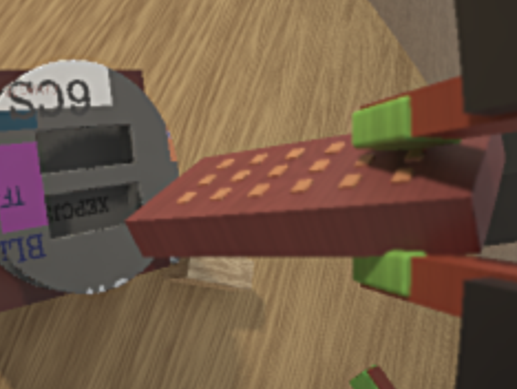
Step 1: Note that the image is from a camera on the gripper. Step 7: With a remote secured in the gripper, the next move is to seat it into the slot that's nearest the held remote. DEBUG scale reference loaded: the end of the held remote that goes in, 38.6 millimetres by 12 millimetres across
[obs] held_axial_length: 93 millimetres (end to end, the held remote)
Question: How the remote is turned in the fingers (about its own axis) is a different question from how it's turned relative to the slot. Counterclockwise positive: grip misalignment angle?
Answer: +30°

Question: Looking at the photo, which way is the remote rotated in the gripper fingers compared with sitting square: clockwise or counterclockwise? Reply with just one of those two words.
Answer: counterclockwise

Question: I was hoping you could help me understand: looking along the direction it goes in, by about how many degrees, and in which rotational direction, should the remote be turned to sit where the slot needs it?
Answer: 23° clockwise

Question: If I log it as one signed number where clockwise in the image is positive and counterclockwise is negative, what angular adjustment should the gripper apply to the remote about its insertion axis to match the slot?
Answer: 23°

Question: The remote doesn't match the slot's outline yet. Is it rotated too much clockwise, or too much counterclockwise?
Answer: It's rotated too much counterclockwise.

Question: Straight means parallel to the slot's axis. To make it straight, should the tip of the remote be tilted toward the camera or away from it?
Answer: The tip should be tilted 4° away from the camera.

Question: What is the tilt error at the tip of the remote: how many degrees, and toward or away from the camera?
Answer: 4° toward the camera
